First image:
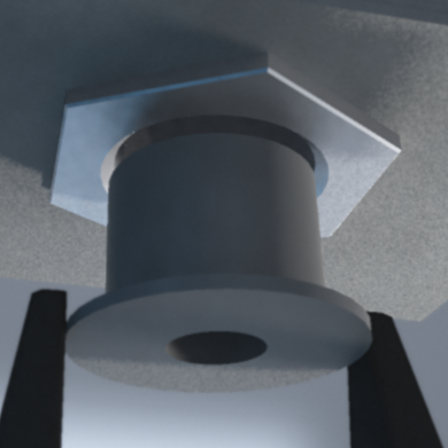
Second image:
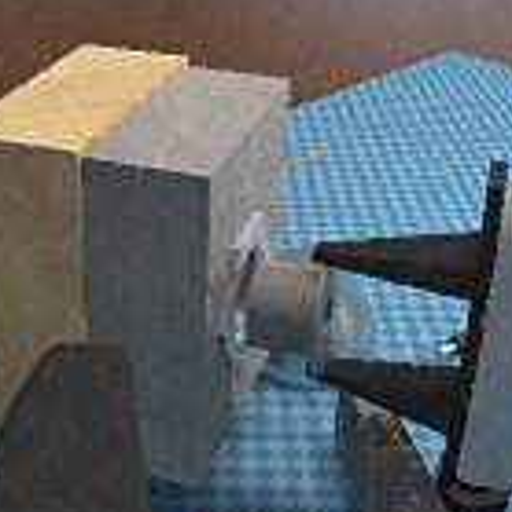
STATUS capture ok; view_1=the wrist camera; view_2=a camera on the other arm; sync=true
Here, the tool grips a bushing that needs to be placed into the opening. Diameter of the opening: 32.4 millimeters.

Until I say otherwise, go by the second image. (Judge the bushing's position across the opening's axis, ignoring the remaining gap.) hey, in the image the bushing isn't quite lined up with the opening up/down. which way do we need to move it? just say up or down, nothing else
up
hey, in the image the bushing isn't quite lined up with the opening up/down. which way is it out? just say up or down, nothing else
down
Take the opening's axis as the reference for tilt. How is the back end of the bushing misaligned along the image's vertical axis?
Tilted up
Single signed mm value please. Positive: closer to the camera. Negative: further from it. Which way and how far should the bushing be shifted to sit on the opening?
-2.7
